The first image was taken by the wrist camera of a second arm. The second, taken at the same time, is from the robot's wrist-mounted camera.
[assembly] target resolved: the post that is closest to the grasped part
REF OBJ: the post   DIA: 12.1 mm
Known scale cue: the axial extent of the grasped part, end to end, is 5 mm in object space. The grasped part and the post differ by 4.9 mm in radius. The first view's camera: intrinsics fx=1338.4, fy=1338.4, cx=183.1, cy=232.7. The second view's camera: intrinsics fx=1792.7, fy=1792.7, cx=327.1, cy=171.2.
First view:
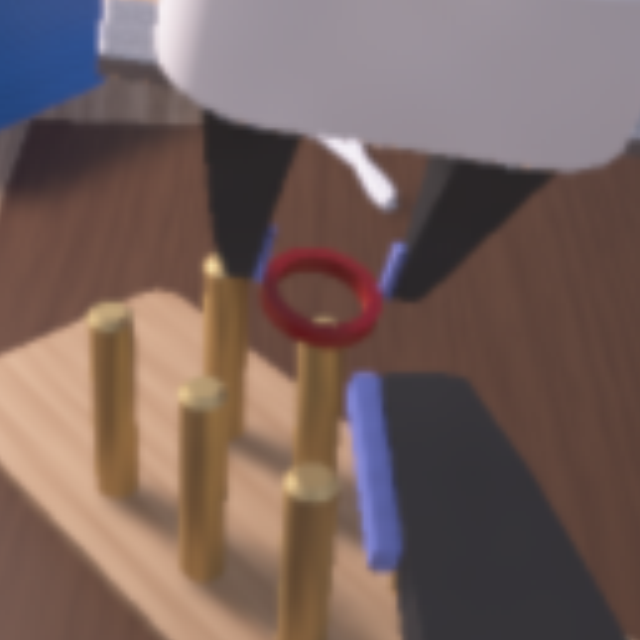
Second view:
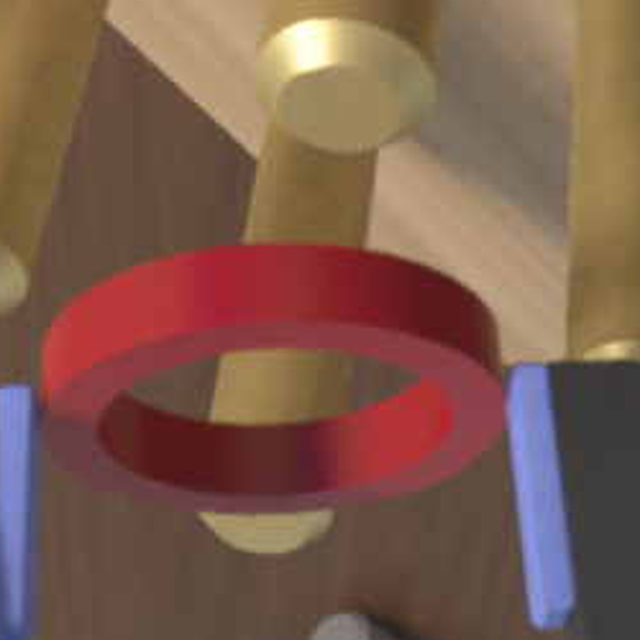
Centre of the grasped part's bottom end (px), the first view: [318, 304]
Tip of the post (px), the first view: [323, 327]
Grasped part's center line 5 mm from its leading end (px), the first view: [322, 290]
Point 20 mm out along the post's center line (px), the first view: [328, 260]
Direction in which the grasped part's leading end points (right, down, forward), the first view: [-0.16, 0.72, 0.67]
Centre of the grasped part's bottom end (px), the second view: [272, 352]
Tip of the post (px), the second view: [339, 109]
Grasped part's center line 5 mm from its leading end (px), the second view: [275, 424]
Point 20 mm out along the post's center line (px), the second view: [301, 361]
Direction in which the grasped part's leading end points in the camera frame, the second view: [-0.05, -0.85, 0.53]
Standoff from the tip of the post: 13.2 mm
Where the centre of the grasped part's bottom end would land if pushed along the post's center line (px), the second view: [298, 196]
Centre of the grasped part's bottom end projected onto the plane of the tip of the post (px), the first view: [315, 348]

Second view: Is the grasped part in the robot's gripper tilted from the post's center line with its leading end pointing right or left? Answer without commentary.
Left

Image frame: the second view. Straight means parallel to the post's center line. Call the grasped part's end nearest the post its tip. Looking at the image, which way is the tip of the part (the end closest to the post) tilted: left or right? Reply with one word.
left

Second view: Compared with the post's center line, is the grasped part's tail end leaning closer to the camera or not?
No

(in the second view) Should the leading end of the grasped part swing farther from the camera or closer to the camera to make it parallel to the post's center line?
Farther

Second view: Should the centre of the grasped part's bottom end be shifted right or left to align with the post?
Right

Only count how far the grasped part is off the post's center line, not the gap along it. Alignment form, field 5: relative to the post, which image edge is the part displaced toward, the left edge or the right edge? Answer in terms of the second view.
Left edge

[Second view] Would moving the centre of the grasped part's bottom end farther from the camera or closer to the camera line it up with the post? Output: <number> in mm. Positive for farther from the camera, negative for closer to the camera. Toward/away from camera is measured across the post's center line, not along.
-9.1

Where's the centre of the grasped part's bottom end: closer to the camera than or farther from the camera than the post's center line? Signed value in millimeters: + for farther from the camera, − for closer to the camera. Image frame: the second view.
9.1
